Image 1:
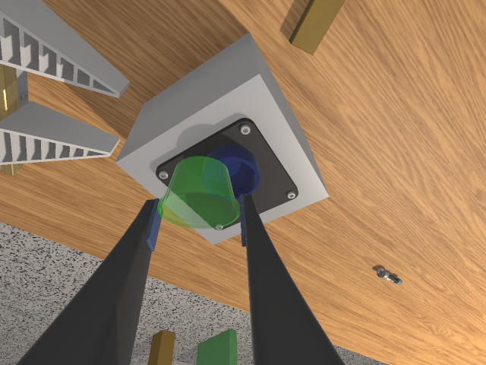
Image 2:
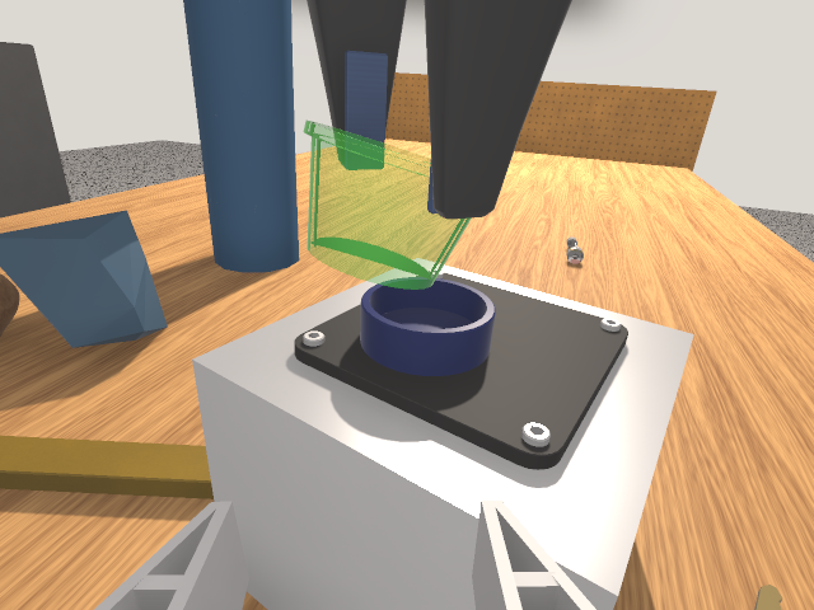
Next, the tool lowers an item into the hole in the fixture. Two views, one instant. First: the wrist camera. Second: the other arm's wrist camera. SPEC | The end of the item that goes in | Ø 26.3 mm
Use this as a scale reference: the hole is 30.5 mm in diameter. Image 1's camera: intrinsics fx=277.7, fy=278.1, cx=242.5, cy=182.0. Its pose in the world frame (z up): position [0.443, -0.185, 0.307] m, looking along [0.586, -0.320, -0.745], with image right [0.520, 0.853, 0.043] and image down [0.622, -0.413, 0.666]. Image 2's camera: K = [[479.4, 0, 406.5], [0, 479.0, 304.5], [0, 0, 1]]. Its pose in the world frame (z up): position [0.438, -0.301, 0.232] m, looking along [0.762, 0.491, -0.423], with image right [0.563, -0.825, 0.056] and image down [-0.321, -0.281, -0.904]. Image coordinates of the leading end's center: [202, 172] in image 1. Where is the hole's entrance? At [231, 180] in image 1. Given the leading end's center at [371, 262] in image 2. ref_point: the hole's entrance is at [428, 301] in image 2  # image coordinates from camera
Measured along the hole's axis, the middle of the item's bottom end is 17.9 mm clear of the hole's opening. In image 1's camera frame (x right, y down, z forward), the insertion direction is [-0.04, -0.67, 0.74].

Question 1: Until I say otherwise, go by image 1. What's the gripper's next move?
Tilt the item's rear end 15° to the near side, pivoting on its leading end. Shift the item 16 mm right and 20 mm to the far side. Then slide it straight in.
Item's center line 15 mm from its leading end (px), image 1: [200, 198]
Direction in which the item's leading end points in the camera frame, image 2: [-0.30, 0.90, 0.31]
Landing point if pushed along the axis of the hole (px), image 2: [369, 339]
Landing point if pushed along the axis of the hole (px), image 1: [204, 151]
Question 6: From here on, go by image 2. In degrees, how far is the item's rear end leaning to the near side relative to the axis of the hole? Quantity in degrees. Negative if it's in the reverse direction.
-6
